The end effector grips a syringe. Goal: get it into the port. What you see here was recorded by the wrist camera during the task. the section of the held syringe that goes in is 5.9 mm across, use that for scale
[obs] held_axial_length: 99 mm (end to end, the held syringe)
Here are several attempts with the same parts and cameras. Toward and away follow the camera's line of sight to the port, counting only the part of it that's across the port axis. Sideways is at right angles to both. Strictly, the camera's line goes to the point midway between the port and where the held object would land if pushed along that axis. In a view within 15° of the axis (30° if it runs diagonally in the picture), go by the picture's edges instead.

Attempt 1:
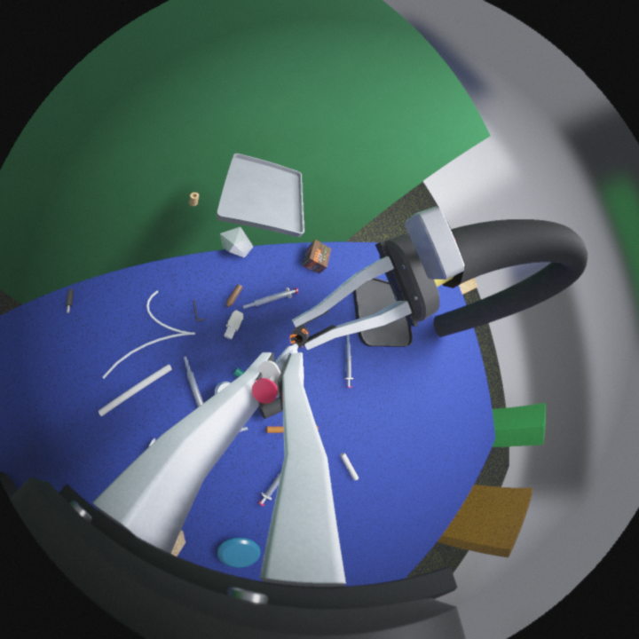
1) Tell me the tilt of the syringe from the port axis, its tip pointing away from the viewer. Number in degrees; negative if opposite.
5
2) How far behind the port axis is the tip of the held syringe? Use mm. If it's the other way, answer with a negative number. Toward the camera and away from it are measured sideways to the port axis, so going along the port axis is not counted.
4
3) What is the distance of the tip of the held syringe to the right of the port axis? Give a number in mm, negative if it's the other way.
0

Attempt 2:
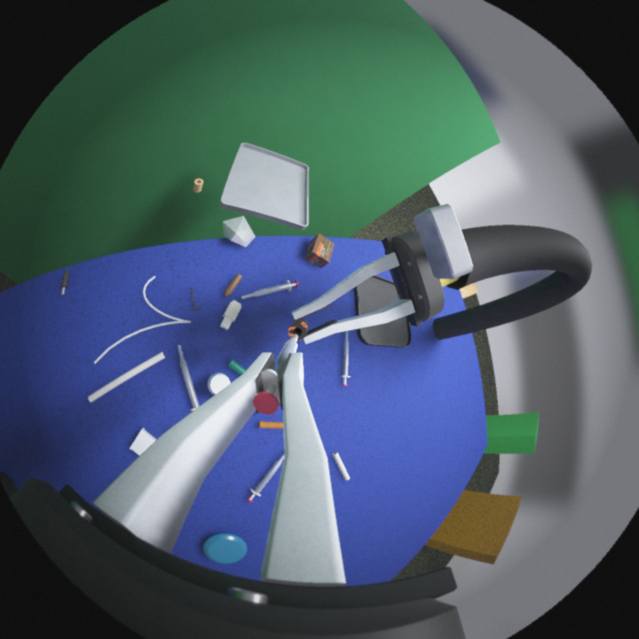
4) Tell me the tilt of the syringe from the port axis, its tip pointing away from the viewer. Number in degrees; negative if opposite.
-2
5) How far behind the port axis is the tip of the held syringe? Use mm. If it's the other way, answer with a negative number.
4

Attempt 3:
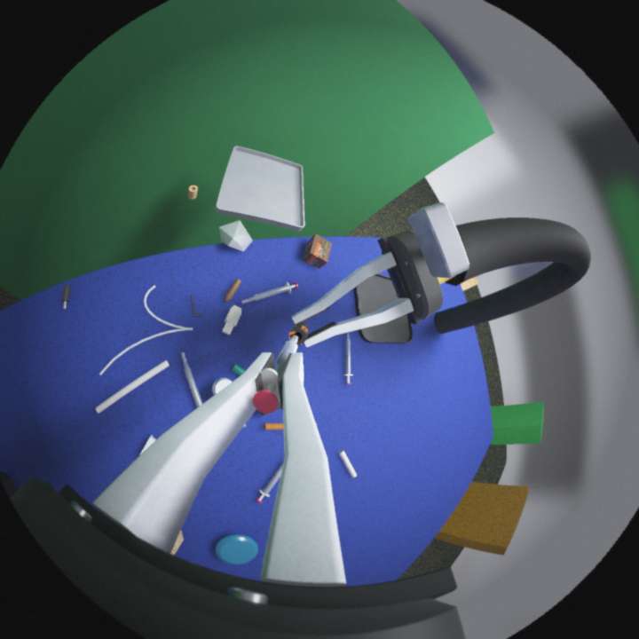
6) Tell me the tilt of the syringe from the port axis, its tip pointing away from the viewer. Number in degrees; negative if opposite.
0
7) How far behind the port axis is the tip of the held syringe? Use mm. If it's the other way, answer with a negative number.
1
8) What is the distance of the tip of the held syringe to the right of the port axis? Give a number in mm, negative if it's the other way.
-2

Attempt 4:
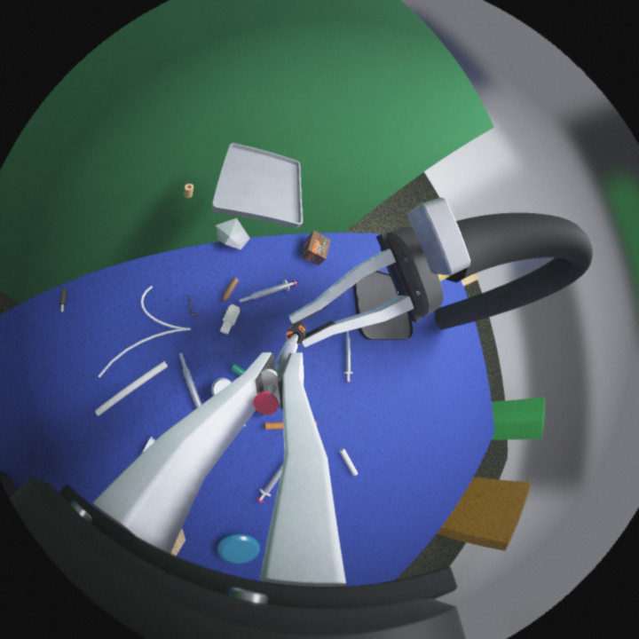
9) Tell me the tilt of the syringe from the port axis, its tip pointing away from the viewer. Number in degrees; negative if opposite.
0
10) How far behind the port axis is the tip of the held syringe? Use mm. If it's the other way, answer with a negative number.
0
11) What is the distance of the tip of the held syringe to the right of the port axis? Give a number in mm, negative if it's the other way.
0

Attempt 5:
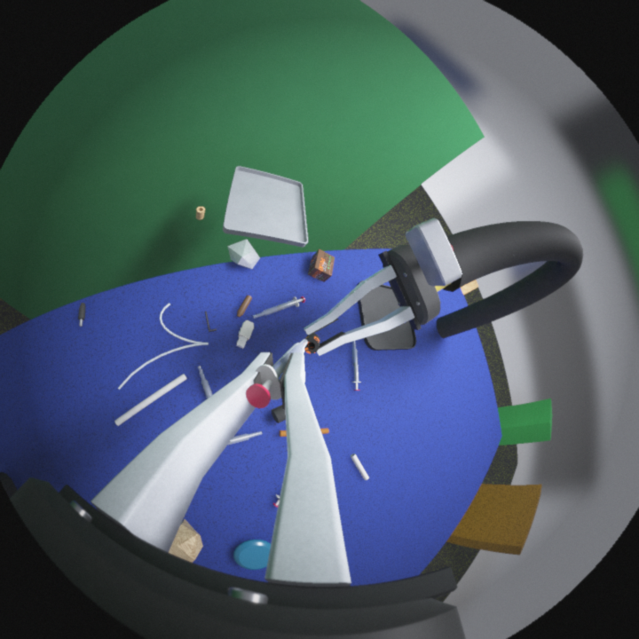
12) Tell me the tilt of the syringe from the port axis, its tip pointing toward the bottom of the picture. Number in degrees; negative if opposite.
0
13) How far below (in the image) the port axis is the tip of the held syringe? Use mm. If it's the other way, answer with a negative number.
-10
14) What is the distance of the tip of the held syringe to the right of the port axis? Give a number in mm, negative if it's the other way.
-3

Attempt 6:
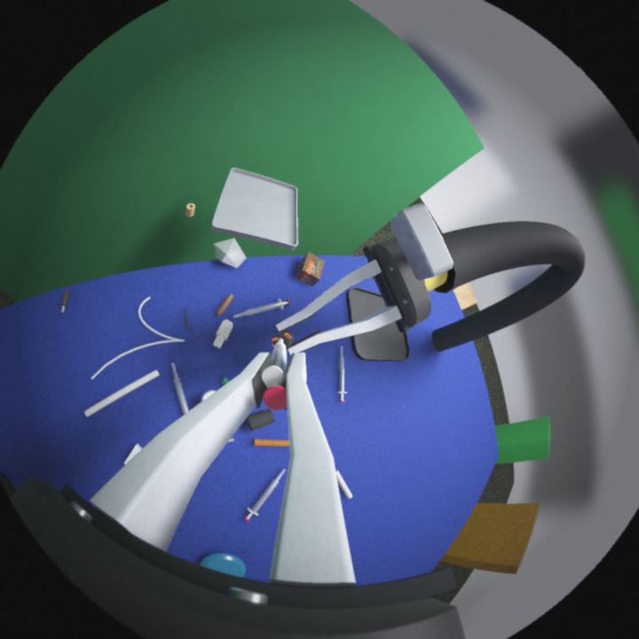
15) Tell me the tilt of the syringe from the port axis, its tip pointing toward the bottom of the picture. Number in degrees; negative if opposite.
-4
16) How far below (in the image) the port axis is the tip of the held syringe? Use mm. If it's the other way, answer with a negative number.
-2
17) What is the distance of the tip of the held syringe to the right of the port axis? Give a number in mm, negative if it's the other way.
0
